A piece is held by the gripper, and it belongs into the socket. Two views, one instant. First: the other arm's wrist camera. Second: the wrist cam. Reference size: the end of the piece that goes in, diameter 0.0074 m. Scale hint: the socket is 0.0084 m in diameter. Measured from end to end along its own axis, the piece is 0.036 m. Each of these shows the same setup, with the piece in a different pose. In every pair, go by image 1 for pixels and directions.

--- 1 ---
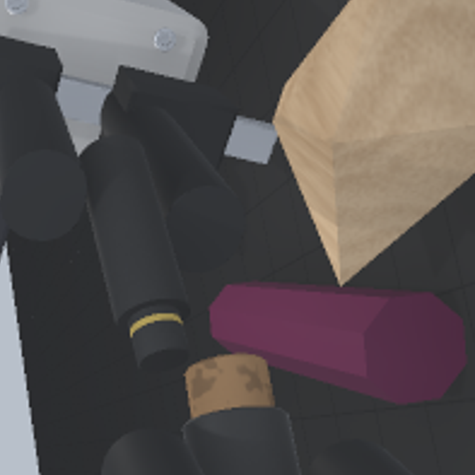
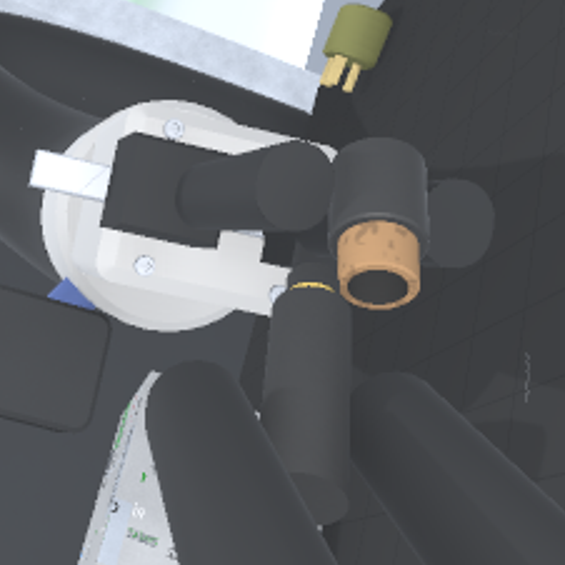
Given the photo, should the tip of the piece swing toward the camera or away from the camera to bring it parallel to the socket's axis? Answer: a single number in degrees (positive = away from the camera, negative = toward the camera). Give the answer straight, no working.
7
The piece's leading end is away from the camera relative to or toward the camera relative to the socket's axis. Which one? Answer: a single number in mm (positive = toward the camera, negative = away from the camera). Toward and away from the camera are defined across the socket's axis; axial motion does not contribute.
4.4
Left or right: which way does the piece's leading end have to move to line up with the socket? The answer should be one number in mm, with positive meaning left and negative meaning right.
-8.0
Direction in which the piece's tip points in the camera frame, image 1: [0.16, 0.85, -0.50]
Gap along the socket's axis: 0.7 mm

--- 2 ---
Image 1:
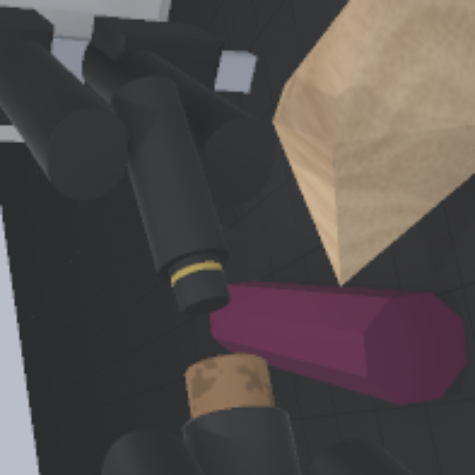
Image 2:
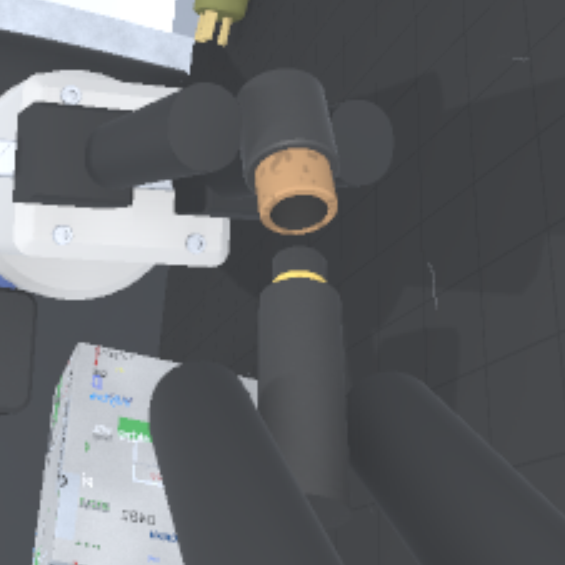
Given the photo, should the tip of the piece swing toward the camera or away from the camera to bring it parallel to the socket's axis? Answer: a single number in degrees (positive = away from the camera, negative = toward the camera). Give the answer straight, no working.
-3
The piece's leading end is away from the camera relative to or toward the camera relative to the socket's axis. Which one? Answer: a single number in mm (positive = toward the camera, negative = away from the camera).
0.5
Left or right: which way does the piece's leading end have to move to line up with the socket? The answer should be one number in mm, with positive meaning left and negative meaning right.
-1.1
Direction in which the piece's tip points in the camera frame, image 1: [0.21, 0.91, -0.35]
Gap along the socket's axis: 9.1 mm

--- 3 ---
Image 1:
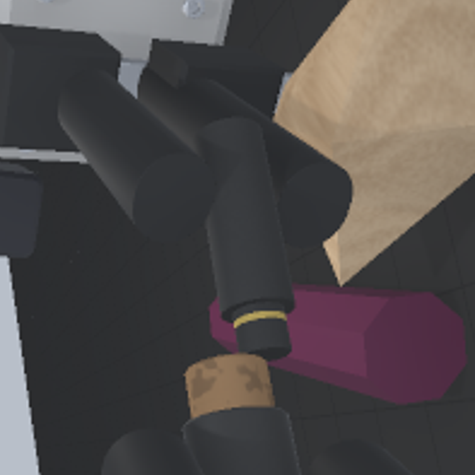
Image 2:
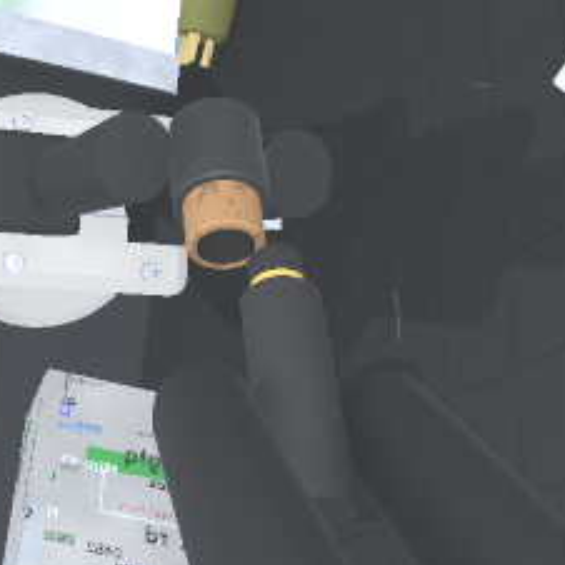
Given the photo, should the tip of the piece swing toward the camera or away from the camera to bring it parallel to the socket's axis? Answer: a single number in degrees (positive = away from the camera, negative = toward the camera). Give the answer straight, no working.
-1
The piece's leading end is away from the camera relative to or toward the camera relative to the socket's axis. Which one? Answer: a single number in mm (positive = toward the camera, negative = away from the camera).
-3.3
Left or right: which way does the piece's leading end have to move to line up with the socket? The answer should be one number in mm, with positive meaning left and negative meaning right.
5.8
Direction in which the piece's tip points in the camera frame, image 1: [0.07, 0.93, -0.36]
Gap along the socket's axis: 1.7 mm

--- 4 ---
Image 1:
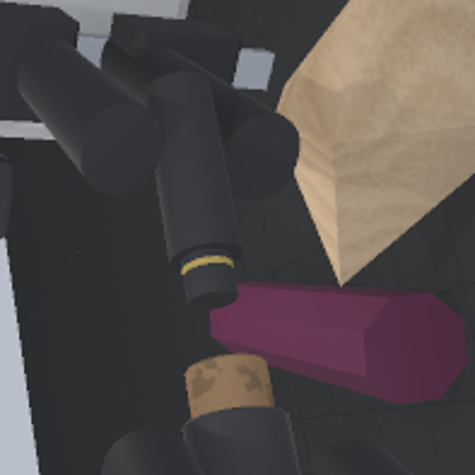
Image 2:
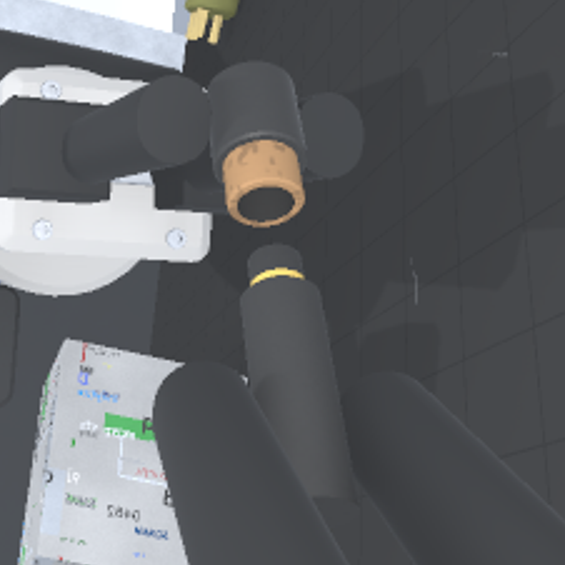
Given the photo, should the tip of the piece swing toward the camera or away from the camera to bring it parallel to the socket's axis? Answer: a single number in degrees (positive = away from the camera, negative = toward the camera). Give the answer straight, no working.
0
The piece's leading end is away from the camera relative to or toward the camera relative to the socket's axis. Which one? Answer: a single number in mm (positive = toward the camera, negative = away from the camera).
0.0
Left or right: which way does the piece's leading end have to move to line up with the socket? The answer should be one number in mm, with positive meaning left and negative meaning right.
0.0
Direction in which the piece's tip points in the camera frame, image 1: [0.08, 0.92, -0.38]
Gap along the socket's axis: 10.0 mm

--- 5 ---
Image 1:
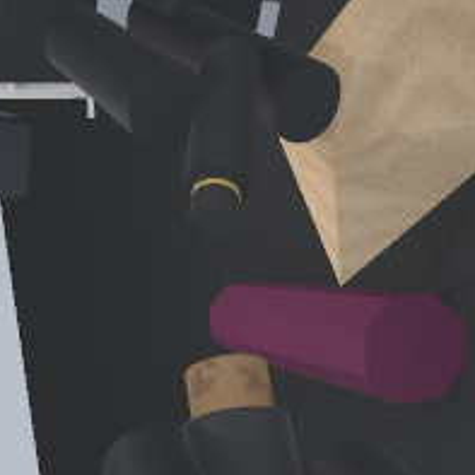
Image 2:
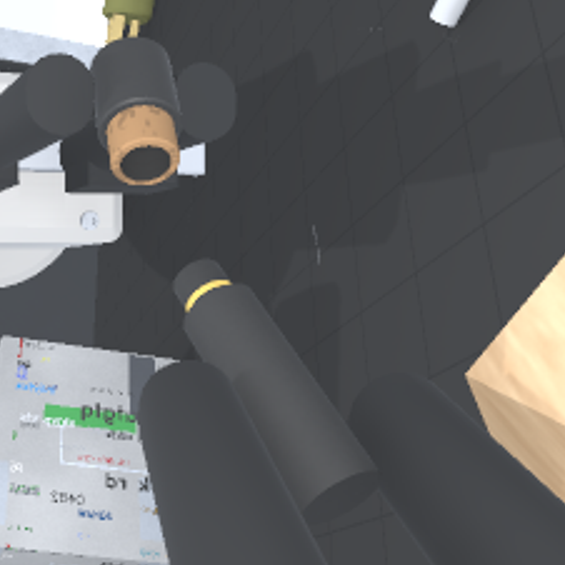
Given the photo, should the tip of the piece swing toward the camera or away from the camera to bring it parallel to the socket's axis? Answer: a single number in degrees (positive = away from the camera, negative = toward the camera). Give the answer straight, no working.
14
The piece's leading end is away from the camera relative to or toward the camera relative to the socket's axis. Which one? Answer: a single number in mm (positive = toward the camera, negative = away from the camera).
-4.1
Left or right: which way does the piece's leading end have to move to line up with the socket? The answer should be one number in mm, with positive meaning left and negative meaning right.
2.1
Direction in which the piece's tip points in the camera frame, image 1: [-0.19, 0.83, -0.52]
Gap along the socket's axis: 24.8 mm

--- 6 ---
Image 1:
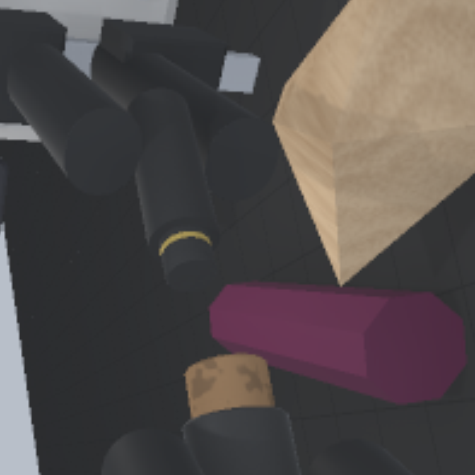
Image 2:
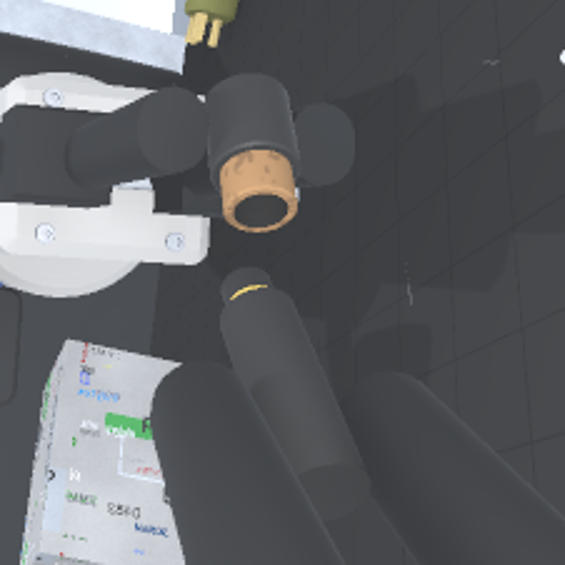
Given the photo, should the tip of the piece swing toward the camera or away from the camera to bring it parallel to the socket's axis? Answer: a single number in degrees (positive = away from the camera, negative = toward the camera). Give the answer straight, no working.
16
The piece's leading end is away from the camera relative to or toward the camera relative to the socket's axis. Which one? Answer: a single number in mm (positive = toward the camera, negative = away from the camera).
2.8
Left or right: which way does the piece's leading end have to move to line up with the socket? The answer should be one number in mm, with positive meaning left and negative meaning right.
-2.4
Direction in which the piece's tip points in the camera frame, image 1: [0.05, 0.78, -0.62]
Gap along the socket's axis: 13.2 mm
